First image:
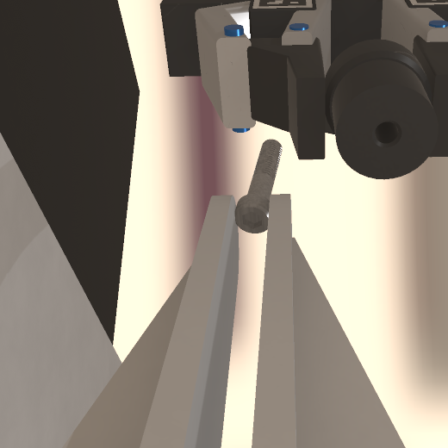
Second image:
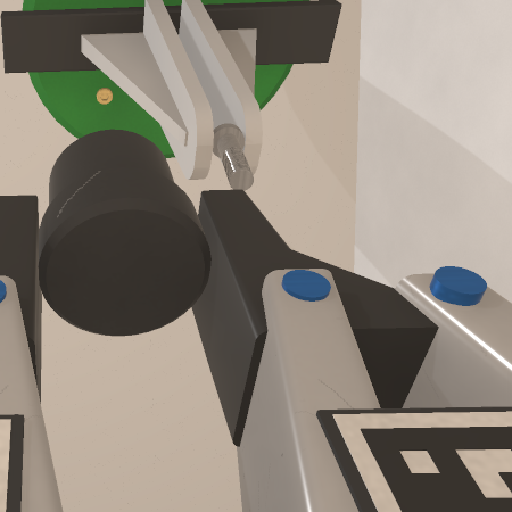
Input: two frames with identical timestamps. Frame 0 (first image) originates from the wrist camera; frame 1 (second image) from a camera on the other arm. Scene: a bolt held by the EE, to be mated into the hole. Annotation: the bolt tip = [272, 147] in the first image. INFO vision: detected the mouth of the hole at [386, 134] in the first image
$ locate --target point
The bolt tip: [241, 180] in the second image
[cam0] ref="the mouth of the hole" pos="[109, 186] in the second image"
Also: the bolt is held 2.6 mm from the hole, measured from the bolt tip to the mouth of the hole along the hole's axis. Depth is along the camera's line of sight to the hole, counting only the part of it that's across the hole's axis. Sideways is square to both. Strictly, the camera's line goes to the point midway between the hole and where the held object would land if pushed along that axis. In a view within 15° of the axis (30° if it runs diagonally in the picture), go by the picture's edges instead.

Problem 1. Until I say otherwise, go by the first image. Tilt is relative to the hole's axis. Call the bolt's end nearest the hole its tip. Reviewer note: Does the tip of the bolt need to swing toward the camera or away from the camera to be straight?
The tip needs to swing 6.1° away from the camera.
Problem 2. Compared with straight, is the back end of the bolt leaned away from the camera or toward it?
Away from the camera
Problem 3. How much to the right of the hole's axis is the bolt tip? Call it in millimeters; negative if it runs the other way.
-22
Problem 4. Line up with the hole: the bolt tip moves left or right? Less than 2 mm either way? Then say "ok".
Right
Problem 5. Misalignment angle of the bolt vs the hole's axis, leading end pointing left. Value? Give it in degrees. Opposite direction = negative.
-7.9
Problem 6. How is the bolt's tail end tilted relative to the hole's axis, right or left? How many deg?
Left, 7.9°
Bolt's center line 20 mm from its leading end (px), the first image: [254, 213]
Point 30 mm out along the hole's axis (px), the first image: [411, 216]
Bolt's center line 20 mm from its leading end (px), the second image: [227, 141]
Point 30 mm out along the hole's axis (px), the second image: [97, 111]
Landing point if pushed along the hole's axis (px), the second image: [245, 188]
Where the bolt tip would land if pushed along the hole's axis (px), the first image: [272, 141]
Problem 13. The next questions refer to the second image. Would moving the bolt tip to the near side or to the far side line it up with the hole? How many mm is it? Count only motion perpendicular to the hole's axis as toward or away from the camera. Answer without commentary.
Near side, 9 mm
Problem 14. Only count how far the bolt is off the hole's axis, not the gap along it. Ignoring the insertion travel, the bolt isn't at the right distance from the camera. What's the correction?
Bring it closer to the camera.
